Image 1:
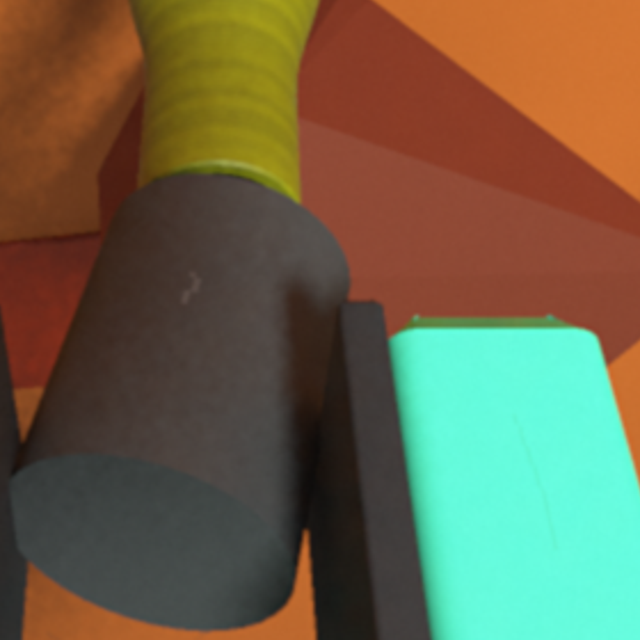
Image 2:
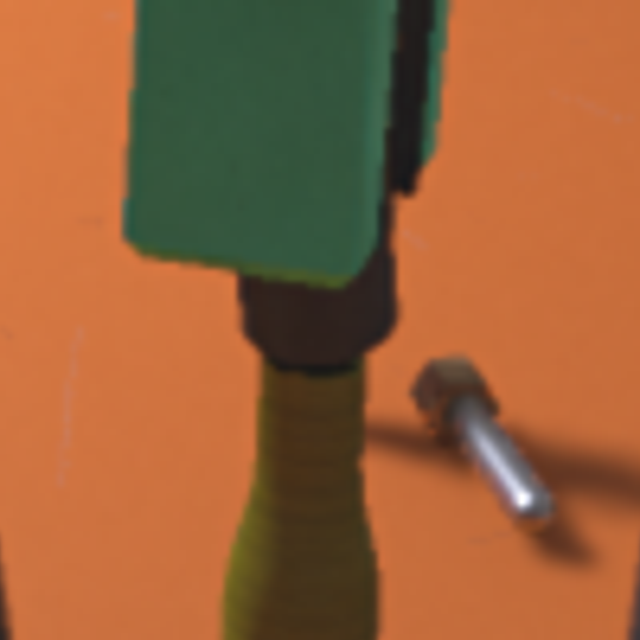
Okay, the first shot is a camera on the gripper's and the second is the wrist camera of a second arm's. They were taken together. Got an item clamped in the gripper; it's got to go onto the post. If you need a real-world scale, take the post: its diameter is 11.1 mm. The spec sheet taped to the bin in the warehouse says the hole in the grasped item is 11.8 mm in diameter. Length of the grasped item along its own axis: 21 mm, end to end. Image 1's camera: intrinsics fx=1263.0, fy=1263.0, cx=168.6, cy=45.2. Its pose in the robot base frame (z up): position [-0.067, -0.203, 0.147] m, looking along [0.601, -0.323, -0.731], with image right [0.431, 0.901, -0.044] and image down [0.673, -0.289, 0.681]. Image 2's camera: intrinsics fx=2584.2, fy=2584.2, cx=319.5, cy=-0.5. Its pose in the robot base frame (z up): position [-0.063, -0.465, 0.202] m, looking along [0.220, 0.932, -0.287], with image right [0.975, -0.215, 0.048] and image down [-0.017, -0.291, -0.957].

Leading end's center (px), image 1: (227, 261)
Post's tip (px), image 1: (218, 218)
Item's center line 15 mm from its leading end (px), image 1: (171, 457)
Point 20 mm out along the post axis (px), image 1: (212, 499)
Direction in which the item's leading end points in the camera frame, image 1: [0.25, -0.61, 0.76]
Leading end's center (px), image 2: (319, 321)
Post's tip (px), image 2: (314, 354)
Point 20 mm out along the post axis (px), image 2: (324, 169)
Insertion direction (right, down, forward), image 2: [-0.05, 0.96, 0.29]
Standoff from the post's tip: 3 mm
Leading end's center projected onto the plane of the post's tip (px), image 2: (318, 352)
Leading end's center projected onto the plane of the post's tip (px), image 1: (228, 220)
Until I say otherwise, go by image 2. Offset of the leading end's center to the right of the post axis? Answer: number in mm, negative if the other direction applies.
0
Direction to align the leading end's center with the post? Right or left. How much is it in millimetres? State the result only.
0 mm
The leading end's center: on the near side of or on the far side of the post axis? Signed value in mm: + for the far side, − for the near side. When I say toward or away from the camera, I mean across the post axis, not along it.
+1
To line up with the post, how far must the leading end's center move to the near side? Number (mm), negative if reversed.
+1
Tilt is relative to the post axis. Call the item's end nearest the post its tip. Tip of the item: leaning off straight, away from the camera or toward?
Away
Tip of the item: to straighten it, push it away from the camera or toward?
Toward
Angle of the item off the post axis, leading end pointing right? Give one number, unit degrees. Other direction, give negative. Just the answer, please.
+7
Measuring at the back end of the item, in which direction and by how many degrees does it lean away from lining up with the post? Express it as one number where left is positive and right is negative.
+7°
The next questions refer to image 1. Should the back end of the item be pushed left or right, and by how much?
Right, 12°
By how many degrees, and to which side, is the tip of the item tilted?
12° to the right
